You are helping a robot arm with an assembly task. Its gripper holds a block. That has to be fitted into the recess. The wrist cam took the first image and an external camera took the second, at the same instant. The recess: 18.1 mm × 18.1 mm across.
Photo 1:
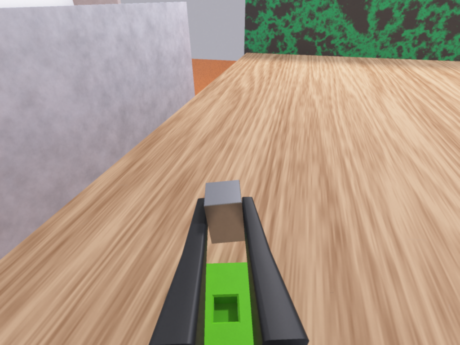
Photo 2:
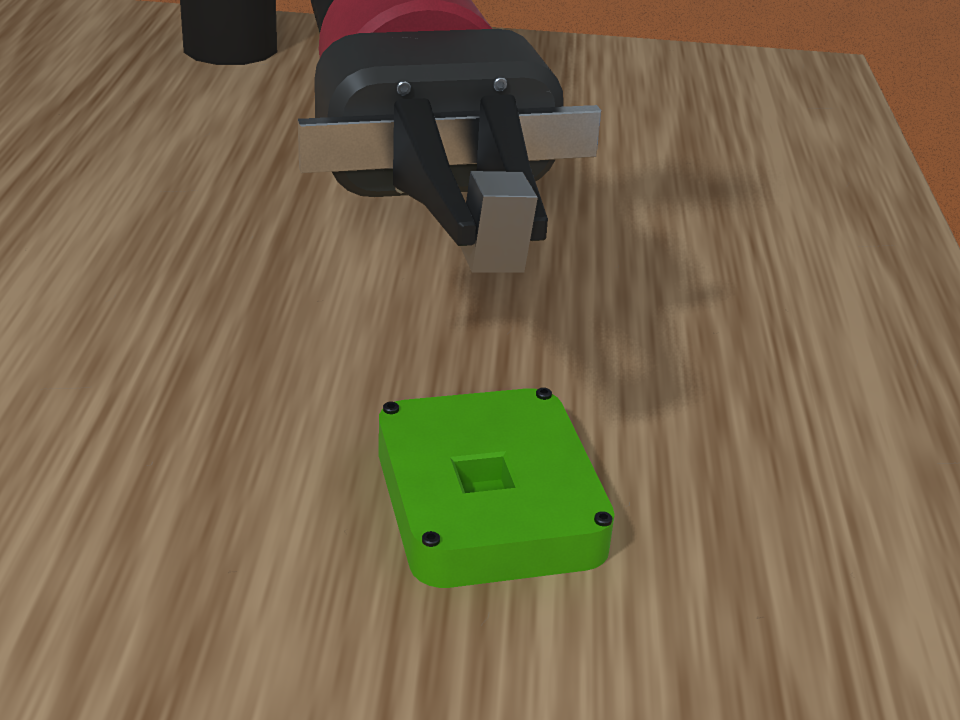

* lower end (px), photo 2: x=491, y=259
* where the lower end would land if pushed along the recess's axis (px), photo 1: x=229, y=307
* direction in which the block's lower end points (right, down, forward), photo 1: [0.09, 0.81, 0.58]

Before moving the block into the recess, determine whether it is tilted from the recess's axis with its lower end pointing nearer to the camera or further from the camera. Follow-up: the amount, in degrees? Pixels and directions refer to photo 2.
1 degree nearer
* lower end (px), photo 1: x=227, y=229
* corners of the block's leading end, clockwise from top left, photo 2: x=459, y=246, x=510, y=246, x=524, y=273, x=471, y=273

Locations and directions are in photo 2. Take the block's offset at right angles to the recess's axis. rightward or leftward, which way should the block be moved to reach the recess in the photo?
rightward

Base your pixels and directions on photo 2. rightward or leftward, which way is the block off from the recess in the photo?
leftward
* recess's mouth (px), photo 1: x=225, y=308
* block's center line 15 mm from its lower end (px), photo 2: x=498, y=217
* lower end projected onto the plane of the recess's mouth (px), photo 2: x=477, y=472

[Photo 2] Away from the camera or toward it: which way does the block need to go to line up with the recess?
away

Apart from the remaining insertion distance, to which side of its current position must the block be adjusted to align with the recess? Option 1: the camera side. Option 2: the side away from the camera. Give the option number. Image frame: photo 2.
2

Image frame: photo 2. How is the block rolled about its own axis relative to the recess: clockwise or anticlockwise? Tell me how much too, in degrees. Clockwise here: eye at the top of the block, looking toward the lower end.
0 degrees
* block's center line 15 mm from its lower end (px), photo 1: x=225, y=209

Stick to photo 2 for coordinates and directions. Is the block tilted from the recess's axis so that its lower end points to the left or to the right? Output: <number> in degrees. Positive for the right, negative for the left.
-5

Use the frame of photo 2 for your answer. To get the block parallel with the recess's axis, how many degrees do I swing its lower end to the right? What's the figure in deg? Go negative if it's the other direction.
5
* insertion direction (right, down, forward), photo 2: [-0.05, 0.83, 0.56]
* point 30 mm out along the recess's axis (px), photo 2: x=489, y=402
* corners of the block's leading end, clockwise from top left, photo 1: x=212, y=219, x=242, y=216, x=245, y=241, x=211, y=244
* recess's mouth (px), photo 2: x=484, y=471
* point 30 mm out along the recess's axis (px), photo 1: x=224, y=286

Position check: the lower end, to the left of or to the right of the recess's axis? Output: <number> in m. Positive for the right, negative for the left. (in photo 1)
0.003
